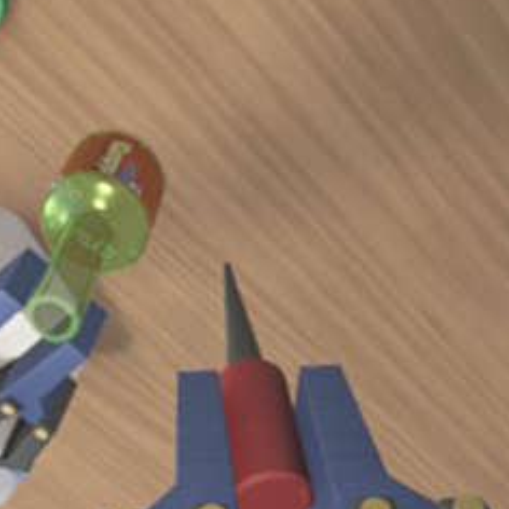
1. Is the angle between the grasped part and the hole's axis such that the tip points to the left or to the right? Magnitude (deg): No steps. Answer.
Left, 11°

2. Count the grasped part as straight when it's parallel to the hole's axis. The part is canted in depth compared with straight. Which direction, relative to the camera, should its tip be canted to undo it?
Toward the camera

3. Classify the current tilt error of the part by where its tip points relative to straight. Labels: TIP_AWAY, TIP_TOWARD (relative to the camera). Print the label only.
TIP_AWAY

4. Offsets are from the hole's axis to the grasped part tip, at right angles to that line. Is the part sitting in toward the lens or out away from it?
in

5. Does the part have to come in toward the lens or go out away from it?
out

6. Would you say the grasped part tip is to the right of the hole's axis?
Yes

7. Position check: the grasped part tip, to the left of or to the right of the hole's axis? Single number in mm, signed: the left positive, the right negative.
-43

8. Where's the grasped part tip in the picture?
(226, 265)

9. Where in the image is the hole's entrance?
(52, 319)

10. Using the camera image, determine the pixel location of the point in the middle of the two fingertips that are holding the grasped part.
(255, 409)

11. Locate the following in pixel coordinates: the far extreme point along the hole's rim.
(48, 334)

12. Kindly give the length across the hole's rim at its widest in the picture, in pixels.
41 px

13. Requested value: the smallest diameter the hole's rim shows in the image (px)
31 px

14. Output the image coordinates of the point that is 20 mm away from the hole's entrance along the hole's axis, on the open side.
(34, 358)

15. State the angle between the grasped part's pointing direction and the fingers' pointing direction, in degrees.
0°

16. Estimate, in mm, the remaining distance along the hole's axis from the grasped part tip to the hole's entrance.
4 mm

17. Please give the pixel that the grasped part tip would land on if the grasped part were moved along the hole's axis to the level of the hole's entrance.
(228, 257)

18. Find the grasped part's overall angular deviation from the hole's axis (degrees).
11°
